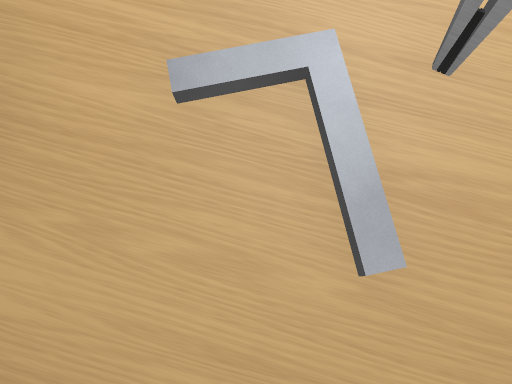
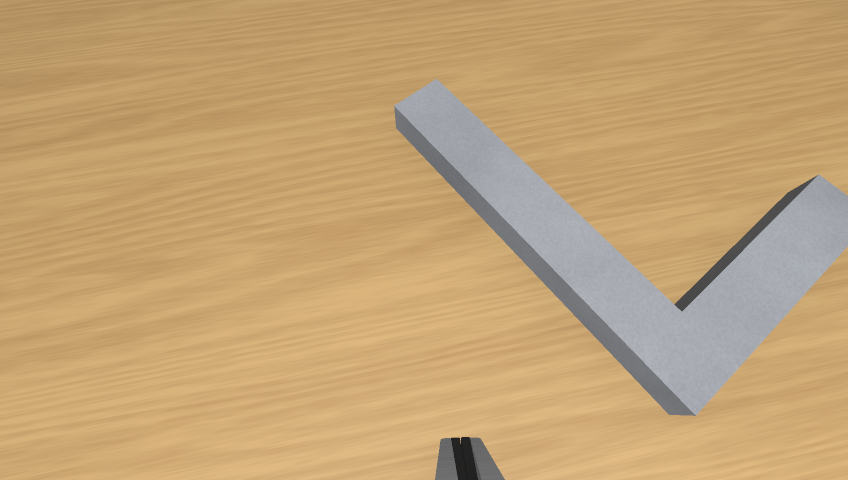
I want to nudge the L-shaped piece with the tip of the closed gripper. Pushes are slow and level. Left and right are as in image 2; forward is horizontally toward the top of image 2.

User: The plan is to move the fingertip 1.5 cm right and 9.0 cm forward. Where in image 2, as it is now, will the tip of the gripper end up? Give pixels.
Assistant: [496, 148]

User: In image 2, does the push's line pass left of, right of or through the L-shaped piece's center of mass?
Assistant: Left of it

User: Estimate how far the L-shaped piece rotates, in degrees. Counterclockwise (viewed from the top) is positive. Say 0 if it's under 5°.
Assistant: -17
